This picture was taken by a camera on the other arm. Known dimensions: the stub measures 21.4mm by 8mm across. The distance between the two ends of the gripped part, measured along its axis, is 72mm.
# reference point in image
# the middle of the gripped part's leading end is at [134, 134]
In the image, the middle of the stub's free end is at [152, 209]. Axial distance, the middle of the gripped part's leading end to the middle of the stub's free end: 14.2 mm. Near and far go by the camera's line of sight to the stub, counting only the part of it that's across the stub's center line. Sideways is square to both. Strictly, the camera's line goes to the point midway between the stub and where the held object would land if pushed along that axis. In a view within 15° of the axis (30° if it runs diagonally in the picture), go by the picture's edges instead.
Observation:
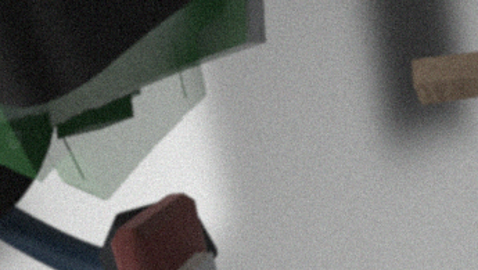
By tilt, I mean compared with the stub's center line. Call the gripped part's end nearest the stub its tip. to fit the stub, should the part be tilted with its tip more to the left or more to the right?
left
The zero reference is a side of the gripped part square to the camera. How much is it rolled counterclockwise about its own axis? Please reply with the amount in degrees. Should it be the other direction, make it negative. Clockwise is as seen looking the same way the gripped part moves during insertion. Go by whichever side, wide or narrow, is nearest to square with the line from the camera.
33.2
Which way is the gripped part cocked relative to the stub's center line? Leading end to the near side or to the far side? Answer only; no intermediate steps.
far side
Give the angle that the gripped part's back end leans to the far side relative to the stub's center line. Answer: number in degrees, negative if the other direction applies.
-31.1
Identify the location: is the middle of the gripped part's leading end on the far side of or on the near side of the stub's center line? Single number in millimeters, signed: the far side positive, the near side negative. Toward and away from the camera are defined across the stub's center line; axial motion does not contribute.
-5
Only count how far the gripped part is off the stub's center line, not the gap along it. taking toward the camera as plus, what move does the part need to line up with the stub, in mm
-5 mm
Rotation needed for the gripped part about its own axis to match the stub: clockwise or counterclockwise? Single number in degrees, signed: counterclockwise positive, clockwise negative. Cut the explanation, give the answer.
15.1
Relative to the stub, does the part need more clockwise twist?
No.
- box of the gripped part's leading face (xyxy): [60, 81, 208, 202]
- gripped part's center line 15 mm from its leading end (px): [109, 60]
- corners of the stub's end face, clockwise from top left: [116, 229], [168, 193], [185, 192], [134, 228]
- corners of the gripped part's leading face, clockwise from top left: [159, 81], [208, 94], [108, 202], [60, 181]
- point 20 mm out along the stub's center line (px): [132, 98]
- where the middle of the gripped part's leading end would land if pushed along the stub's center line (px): [151, 216]
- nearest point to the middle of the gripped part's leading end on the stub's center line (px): [137, 131]
